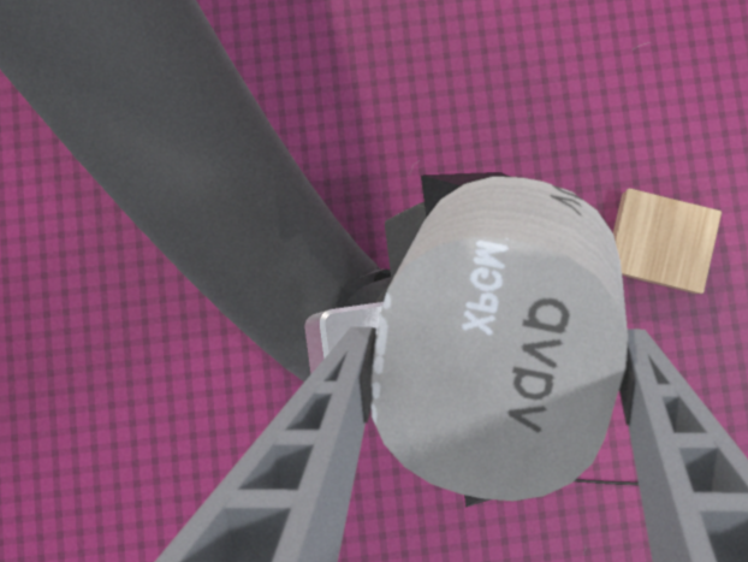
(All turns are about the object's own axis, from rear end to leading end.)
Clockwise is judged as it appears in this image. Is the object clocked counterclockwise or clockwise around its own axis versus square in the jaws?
clockwise
